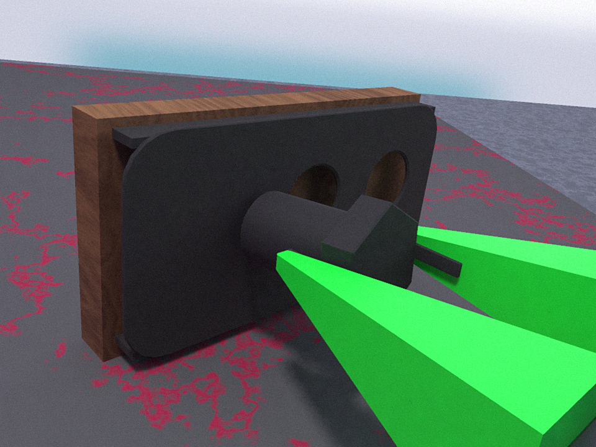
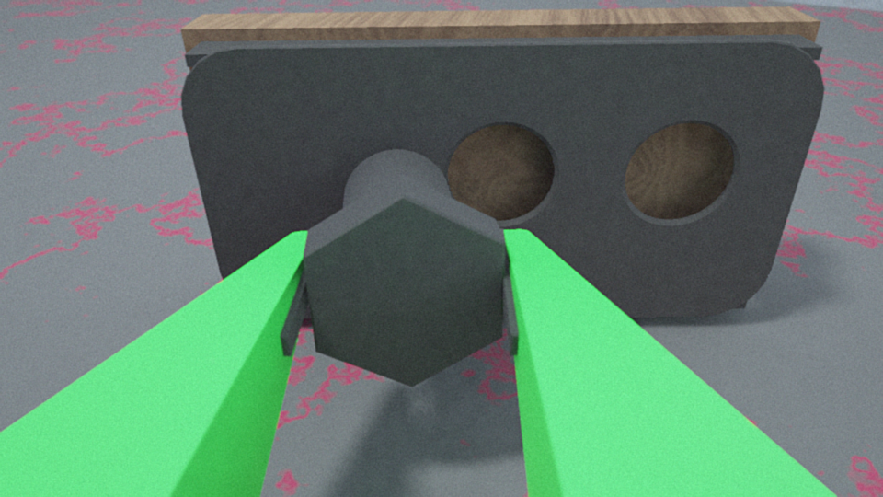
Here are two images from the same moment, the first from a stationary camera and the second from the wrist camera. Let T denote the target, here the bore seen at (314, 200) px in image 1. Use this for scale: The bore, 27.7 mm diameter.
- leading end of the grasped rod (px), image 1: [263, 226]
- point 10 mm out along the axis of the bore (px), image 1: [332, 209]
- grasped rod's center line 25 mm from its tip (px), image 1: [318, 246]
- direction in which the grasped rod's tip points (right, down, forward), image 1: [-0.76, -0.24, 0.61]
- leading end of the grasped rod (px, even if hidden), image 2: [396, 197]
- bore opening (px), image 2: [501, 177]
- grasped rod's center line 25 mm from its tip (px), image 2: [401, 239]
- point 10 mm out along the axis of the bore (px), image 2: [504, 194]
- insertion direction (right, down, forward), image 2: [0.01, -0.53, 0.85]
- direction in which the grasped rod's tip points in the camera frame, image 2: [-0.10, -0.45, 0.89]
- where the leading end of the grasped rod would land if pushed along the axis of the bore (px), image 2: [397, 192]
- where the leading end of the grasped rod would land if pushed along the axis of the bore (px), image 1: [259, 223]

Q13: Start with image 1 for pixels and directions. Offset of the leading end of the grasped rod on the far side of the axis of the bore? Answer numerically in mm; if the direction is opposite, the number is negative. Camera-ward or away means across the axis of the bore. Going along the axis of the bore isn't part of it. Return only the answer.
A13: -21.3

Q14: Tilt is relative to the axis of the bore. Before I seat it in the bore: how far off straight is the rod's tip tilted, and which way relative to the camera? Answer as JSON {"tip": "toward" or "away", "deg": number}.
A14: {"tip": "toward", "deg": 3}

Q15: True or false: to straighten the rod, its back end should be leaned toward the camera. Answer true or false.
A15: true

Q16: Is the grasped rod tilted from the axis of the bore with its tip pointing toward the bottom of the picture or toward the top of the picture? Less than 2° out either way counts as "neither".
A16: down

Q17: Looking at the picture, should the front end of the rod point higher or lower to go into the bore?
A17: higher

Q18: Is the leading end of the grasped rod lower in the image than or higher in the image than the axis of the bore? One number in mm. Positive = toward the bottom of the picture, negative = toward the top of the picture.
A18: +17.2

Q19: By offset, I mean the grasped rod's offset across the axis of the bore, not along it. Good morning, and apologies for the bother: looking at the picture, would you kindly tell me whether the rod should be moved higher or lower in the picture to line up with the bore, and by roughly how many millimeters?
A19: Higher, by 17.2 mm

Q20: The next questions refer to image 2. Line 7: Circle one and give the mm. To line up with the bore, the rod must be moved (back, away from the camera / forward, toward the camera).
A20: Forward, toward the camera, 4.5 mm
